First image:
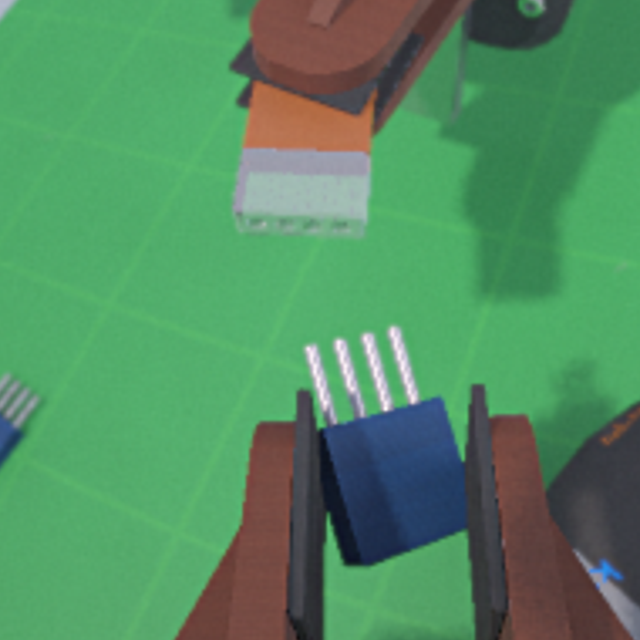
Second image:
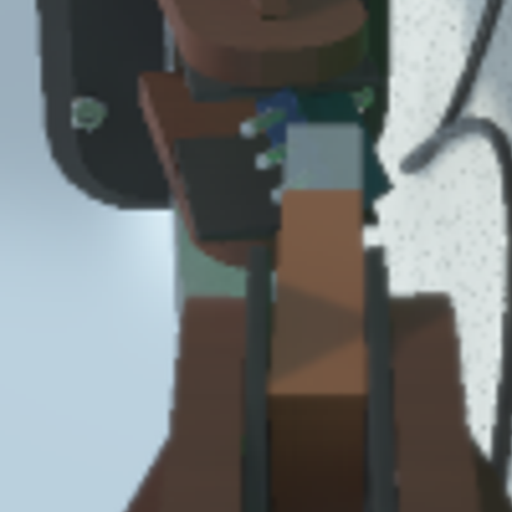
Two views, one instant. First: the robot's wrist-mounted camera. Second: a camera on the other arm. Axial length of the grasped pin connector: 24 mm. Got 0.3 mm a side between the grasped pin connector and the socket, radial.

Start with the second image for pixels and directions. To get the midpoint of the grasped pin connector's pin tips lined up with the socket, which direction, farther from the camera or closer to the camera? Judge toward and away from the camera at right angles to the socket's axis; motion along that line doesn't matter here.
closer

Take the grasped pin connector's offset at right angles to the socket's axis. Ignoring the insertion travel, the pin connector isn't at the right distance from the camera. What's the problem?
It's too far from the camera.
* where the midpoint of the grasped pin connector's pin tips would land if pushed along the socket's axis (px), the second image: (260, 286)
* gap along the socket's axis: 17 mm

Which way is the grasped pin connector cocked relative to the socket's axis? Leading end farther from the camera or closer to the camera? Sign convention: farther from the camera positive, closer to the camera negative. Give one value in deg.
-18

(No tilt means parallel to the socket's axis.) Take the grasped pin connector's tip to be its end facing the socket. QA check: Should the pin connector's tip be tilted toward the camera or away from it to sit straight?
The tip should be tilted 18° away from the camera.

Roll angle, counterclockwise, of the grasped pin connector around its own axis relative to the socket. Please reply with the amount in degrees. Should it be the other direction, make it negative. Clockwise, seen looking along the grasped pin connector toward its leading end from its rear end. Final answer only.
-29

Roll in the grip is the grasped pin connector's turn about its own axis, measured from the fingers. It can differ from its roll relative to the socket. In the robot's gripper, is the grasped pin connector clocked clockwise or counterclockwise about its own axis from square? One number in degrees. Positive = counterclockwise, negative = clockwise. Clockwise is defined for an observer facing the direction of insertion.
-32

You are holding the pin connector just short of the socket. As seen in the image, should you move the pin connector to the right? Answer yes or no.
Yes

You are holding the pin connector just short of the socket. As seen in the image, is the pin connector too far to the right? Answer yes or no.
No
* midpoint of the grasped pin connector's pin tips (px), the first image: (352, 338)
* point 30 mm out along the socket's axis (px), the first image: (273, 461)
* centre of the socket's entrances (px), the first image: (299, 226)
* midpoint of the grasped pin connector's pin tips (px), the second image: (269, 179)
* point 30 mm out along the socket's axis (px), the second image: (327, 44)

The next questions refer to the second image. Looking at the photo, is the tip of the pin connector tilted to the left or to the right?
To the left.

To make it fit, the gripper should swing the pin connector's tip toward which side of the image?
Right
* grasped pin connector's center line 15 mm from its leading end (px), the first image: (391, 471)
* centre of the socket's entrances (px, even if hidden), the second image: (324, 209)
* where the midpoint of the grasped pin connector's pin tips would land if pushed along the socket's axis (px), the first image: (362, 205)
